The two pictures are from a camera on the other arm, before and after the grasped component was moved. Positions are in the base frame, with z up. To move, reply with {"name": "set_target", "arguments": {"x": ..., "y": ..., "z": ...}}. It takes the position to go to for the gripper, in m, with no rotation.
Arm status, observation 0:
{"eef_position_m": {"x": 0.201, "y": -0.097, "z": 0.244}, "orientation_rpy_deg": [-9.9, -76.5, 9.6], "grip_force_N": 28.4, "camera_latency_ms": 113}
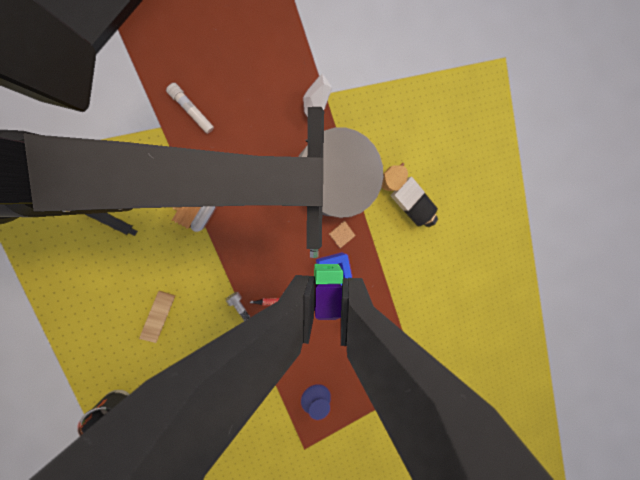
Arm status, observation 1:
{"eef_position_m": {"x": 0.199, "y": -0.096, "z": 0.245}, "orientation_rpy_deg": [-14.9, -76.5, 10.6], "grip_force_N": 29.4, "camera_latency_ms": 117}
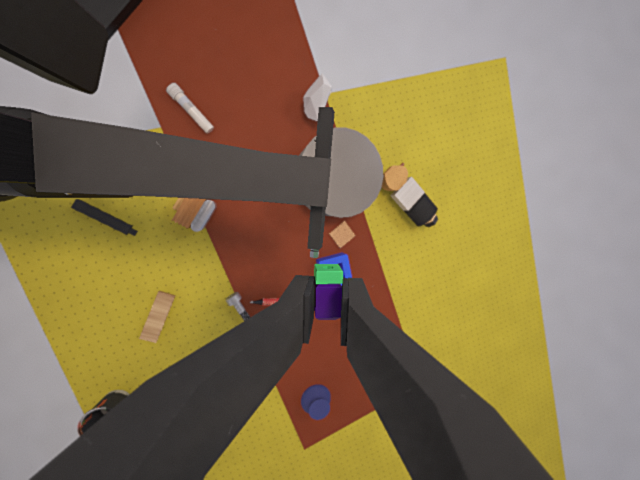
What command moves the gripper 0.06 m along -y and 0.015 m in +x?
{"name": "set_target", "arguments": {"x": 0.214, "y": -0.156, "z": 0.245}}

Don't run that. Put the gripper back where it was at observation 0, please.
{"name": "set_target", "arguments": {"x": 0.201, "y": -0.097, "z": 0.244}}
